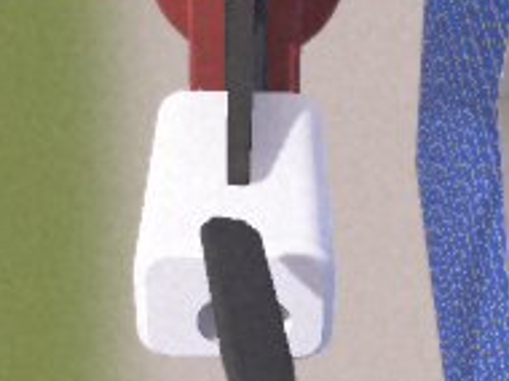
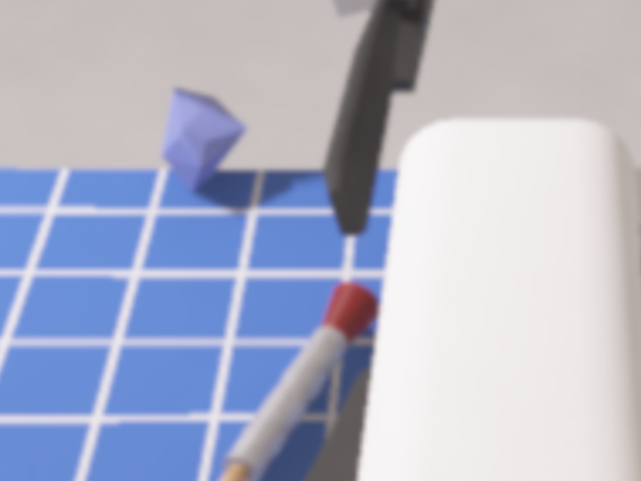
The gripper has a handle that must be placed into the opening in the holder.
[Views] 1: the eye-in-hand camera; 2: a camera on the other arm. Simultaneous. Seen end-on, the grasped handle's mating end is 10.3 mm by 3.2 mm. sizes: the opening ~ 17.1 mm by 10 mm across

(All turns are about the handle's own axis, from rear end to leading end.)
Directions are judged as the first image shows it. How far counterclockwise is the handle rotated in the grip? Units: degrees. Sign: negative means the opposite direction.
-15
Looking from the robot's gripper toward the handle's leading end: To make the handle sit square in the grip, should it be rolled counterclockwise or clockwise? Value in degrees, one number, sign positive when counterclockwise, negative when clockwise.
15
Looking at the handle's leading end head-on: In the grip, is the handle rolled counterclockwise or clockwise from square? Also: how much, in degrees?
Counterclockwise, 15°
